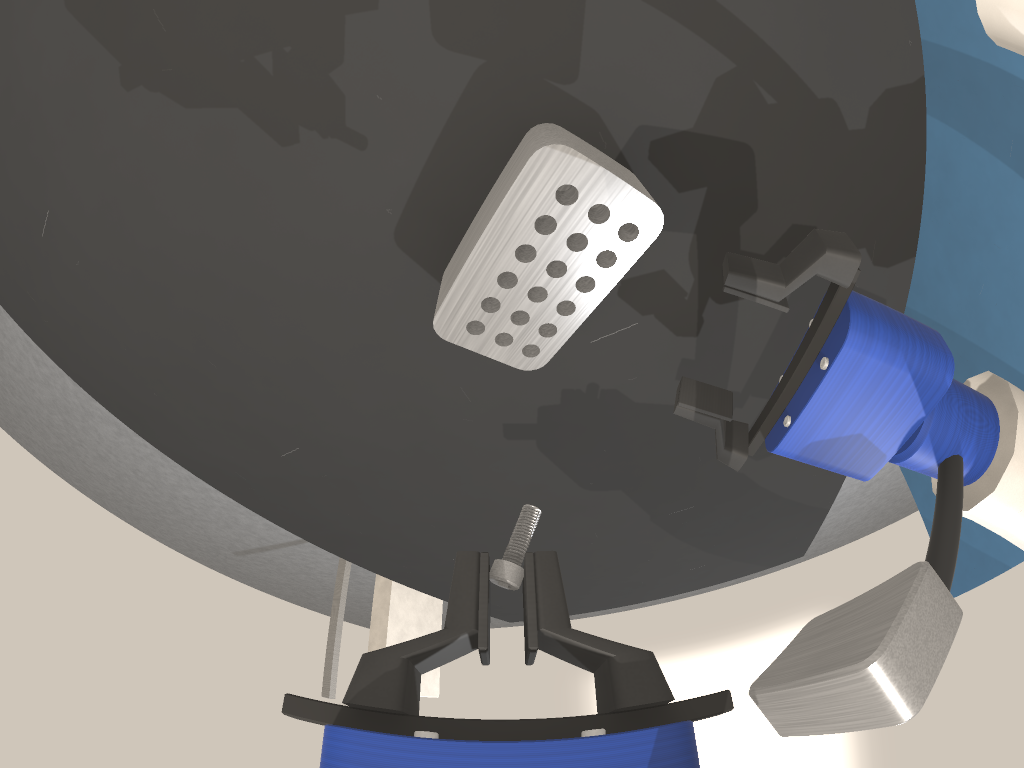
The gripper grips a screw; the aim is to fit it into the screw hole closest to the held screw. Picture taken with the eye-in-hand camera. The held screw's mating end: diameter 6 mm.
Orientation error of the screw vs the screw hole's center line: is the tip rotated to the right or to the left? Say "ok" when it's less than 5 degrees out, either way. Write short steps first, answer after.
Tip at x=532, y=509
20 mm back along its center line: x=509, y=568
If it were straight, that would be at x=534, y=572
The difference has a component of 25.9 px to the left
At about 3.6 px/mm, that's 25.9 / 3.6 = 7.2 mm
Its rear end leans asin(7.2 / 20) = 21° that way, so its tip points to the right
Answer: right
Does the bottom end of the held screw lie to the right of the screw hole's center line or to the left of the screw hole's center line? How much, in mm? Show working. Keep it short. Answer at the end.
Tip at x=532, y=509, screw hole at x=531, y=351
Gap along the axis ≈ 72.5 mm
Pushed straight in, it lands at x=524, y=344
Its miss has a component of 5.9 px to the left
Scale that way ≈ 2.43 px/mm
Offset = 5.9 / 2.43 = 2.4 mm
Answer: 2.4 mm left
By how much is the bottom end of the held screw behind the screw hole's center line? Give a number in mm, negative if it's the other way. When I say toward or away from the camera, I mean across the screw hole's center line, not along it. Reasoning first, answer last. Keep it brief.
Tip at x=532, y=509, screw hole at x=531, y=351
Gap along the axis ≈ 72.5 mm
Pushed straight in, it lands at x=524, y=344
Its miss has a component of 6.5 px toward the viewer
Scale that way ≈ 1.79 px/mm
Offset = 6.5 / 1.79 = 3.6 mm
Answer: -3.6
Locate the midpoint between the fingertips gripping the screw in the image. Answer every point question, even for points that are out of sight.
x=506, y=566
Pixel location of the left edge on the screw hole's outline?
x=522, y=351
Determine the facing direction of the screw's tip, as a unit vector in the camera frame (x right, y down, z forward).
[0.34, -0.70, 0.62]
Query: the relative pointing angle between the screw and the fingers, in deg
23
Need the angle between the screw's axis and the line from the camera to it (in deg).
66
